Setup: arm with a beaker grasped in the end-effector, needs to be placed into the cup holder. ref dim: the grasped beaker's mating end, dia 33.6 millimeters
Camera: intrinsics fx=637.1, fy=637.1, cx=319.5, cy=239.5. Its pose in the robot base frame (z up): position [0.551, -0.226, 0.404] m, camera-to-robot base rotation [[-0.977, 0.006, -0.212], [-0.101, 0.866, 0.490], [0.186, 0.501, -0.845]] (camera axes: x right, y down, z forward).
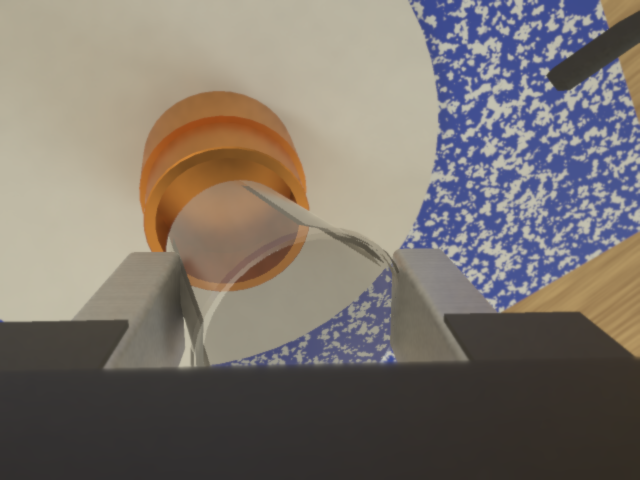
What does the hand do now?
Tilt the beaker's back end 16 deg left, pivoting on its leading end. Shift the beaker 3 mm away from the camera. Then push it straight in.
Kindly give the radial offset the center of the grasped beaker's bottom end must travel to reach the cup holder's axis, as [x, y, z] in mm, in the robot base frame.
[-0.2, 3.1, 0.0]
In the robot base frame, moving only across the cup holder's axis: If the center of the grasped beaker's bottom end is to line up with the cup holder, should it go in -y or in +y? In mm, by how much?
+y, 3 mm
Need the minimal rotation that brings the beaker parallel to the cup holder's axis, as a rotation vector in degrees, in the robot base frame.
[-3, 16, 0]
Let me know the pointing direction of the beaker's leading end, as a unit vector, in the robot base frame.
[0.28, 0.05, -0.96]
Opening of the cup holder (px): (228, 224)
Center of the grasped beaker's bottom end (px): (232, 242)
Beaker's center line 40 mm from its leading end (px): (300, 328)
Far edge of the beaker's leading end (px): (239, 295)
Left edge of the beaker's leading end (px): (167, 260)
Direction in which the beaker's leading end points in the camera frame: [-0.45, -0.44, 0.78]
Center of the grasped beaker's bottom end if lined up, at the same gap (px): (232, 252)
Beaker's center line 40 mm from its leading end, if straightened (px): (246, 342)
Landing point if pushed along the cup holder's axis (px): (228, 214)
